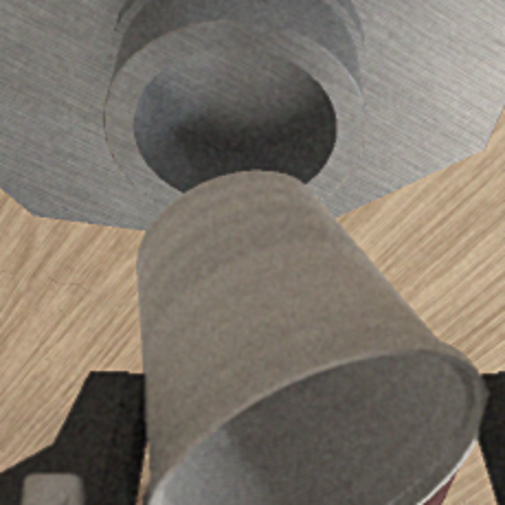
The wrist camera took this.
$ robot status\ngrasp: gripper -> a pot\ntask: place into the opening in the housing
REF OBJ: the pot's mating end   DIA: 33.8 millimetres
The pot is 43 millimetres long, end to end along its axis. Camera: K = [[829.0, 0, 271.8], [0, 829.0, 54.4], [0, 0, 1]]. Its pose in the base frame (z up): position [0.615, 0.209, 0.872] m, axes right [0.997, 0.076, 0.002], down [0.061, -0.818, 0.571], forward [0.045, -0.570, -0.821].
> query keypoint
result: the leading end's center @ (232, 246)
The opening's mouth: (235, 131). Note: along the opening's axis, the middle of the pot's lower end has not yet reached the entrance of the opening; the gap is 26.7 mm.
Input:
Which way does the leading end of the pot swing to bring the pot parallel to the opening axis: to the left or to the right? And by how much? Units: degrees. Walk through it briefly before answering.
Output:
Leading end at (232, 246)
30 mm back along its center line: (292, 392)
If it were straight, that would be at (224, 404)
The difference has a component of 67.4 px to the right
At about 6.88 px/mm, that's 67.4 / 6.88 = 9.8 mm
Its tail end leans asin(9.8 / 30) = 19° that way, so its leading end points to the left
Final answer: right, 19°
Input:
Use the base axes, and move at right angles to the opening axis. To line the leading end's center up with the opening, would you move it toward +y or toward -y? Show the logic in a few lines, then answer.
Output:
Move to the right ≈ -0.5 mm, along [1.00, 0.01, 0.00]
Move further from the camera ≈ -3.3 mm, along [0.01, -1.00, 0.00]
y: -0.5 × 0.01 + -3.3 × -1.0 = 3.3 mm
Final answer: +y
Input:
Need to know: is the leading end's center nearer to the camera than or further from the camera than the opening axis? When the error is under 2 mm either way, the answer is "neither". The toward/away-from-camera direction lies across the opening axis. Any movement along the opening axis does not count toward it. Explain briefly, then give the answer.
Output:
Leading end at (232, 246), opening at (235, 131)
Gap along the axis ≈ 26.7 mm
Pushed straight in, it lands at (237, 144)
Its miss has a component of 12.8 px further from the camera
Scale that way ≈ 3.83 px/mm
Offset = 12.8 / 3.83 = 3.3 mm
Final answer: further
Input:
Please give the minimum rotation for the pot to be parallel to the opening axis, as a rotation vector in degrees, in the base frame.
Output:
[2, -19, 0]
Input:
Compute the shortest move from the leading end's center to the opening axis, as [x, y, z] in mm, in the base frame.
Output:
[-0.6, 3.3, 0.0]
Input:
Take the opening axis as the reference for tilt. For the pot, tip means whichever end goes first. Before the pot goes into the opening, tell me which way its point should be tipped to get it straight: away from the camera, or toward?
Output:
Toward
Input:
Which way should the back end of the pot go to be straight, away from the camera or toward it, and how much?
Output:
Away from the camera, 2 degrees.
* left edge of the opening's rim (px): (133, 127)
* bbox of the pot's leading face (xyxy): [136, 170, 322, 314]
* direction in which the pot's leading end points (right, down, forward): [-0.33, -0.53, 0.78]
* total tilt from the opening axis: 19°
